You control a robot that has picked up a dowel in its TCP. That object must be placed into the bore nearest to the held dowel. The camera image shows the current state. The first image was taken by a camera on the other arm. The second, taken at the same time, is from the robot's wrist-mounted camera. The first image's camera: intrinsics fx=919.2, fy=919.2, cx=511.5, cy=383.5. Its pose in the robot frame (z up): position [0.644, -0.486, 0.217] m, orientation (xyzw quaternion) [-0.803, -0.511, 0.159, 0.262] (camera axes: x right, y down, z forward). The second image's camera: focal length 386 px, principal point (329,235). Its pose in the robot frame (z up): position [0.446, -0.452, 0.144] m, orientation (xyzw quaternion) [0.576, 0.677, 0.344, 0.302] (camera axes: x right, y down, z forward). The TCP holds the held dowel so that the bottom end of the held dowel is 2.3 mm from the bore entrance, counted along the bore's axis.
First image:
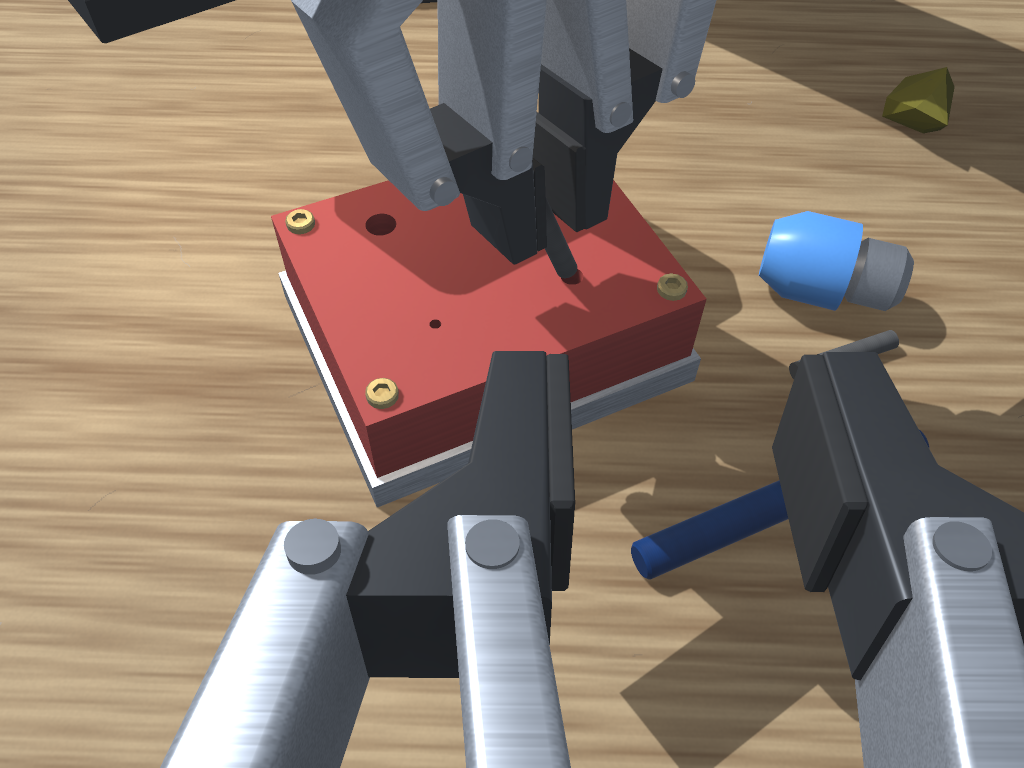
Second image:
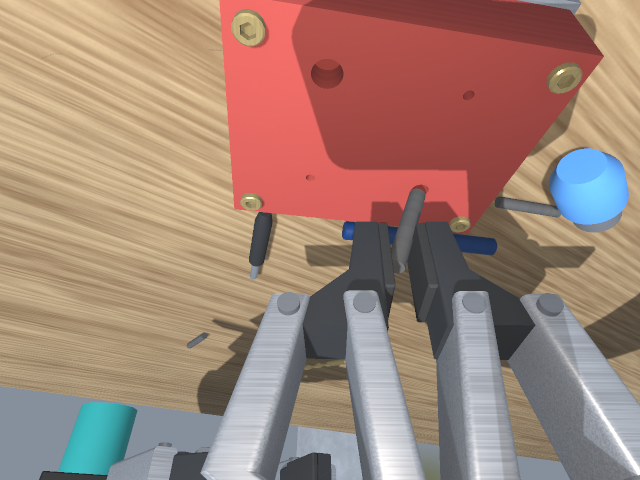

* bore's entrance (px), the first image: (571,276)
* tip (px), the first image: (567,269)
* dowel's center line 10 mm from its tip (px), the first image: (553,241)
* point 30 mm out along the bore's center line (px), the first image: (581,171)
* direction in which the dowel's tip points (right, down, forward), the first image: [0.33, 0.48, 0.81]
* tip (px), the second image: (417,195)
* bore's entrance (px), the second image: (419,190)
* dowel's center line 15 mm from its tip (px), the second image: (406,230)
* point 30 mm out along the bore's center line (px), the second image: (434,279)
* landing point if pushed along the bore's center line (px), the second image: (416,189)
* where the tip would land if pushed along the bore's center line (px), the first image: (566,276)
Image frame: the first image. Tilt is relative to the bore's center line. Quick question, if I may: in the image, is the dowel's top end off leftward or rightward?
It is off 19° leftward.
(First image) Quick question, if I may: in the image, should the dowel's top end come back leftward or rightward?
It should come back 19° rightward.
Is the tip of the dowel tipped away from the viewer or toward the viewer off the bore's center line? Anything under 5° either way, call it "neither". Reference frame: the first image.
away
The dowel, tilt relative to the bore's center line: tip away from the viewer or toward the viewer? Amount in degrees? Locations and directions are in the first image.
away, 7°
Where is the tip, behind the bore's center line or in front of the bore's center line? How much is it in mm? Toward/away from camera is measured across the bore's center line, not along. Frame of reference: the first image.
0 mm
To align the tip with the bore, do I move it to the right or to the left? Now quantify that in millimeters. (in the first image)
right, 1 mm
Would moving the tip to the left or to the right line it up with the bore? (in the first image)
right
